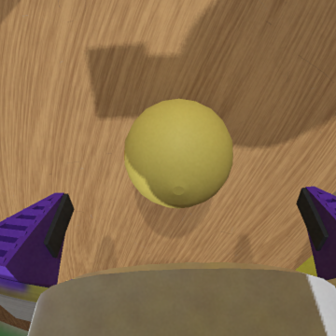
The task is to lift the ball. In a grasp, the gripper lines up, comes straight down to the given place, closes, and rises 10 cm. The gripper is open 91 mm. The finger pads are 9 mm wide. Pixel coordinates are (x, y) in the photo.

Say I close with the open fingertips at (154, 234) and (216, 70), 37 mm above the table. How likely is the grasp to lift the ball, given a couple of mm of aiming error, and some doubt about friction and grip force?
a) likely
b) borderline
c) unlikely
b
